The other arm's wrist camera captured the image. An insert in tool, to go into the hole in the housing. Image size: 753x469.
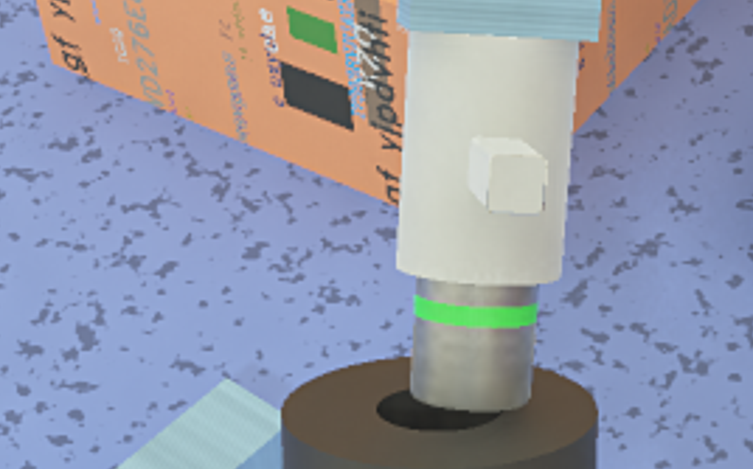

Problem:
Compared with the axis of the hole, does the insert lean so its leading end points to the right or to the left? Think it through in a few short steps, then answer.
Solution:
Leading end at [469, 397]
20 mm back along its center line: [491, 80]
If it were straight, that would be at [469, 86]
The difference has a component of 22.1 px to the right
At about 16.45 px/mm, that's 22.1 / 16.45 = 1.3 mm
Its back end leans asin(1.3 / 20) = 4° that way, so its leading end points to the left
Final answer: left
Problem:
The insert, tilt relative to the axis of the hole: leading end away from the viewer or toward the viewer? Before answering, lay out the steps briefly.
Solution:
If it were straight, the insert would be seen about 69° from end-on
It's seen about 77° from end-on
Its back end leans 77 - 69 = 8° away from the viewer, so its leading end points toward the viewer
Final answer: toward
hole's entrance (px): [439, 408]
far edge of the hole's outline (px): [439, 386]
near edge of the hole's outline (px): [439, 431]
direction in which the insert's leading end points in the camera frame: [-0.06, 0.96, 0.29]
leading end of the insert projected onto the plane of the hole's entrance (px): [469, 408]
